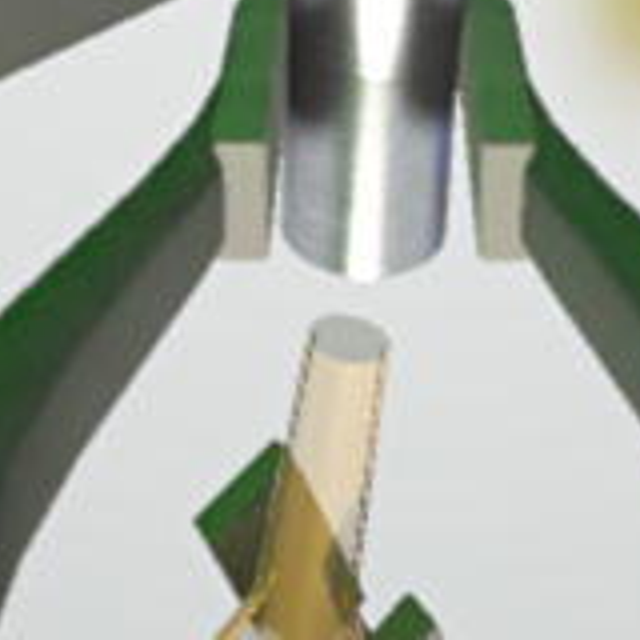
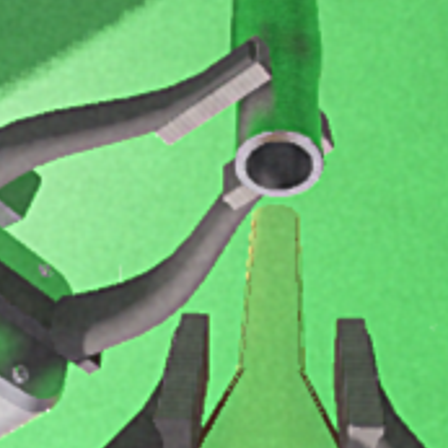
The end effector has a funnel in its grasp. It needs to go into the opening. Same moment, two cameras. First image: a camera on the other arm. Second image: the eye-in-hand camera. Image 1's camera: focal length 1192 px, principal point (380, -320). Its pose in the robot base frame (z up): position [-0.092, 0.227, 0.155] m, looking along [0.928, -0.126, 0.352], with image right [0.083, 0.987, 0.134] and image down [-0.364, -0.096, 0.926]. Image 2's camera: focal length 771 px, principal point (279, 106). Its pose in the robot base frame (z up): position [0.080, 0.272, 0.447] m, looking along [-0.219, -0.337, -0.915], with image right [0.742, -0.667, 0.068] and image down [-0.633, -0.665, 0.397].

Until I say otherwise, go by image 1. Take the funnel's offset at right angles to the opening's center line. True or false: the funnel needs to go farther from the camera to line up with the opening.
True
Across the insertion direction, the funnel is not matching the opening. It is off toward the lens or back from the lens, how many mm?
Toward the lens, 2 mm.
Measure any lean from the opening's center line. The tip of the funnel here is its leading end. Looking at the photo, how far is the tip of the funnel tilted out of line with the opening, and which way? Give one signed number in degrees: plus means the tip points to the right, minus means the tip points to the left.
6°
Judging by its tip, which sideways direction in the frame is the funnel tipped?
Right
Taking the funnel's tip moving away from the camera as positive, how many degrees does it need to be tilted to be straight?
-8°
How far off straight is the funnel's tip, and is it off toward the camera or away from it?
8°, away from the camera
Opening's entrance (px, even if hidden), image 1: (362, 225)
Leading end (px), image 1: (348, 338)
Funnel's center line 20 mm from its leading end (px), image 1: (324, 482)
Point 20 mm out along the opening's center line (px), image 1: (354, 359)
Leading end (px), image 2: (276, 217)
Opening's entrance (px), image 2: (279, 166)
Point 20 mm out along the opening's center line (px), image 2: (280, 227)
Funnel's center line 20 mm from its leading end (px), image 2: (273, 295)
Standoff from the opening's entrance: 15 mm
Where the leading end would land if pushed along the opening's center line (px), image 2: (275, 172)
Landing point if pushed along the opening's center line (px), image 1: (355, 234)
